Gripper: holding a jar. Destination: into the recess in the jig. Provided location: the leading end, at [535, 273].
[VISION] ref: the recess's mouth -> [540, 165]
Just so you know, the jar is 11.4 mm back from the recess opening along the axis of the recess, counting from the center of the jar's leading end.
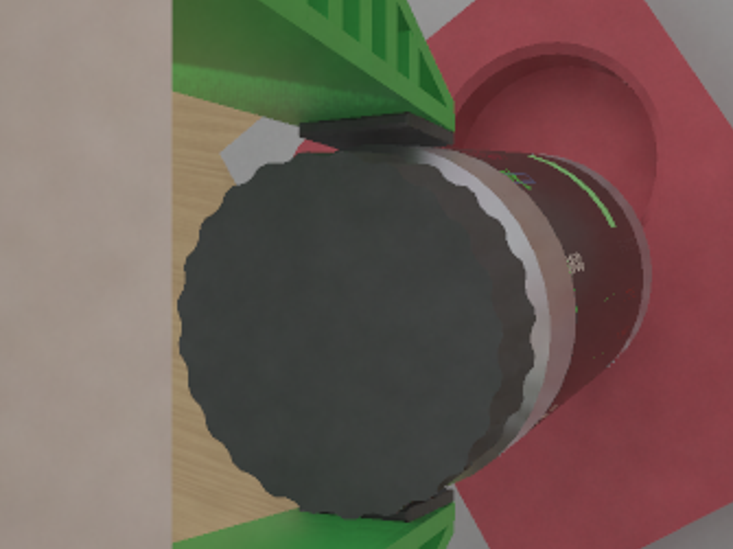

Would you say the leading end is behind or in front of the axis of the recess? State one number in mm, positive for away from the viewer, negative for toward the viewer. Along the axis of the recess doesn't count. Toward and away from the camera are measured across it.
-10.1
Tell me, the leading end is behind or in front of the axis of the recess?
in front
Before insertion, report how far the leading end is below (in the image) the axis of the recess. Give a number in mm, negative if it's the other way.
21.3
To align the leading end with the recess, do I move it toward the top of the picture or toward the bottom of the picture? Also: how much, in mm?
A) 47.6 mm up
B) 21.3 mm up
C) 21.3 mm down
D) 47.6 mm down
B
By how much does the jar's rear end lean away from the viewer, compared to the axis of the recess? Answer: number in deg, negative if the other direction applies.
-3
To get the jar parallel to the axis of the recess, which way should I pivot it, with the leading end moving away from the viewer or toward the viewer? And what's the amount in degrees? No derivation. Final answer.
3° toward
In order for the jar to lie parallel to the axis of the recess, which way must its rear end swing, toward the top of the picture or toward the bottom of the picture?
up
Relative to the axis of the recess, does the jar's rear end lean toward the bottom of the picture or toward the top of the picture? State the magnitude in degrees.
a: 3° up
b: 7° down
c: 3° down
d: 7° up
b
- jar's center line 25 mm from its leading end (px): [492, 286]
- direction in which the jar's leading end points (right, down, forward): [0.42, -0.14, 0.90]
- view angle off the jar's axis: 18°
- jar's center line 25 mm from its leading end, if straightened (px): [491, 266]
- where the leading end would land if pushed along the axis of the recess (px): [551, 275]
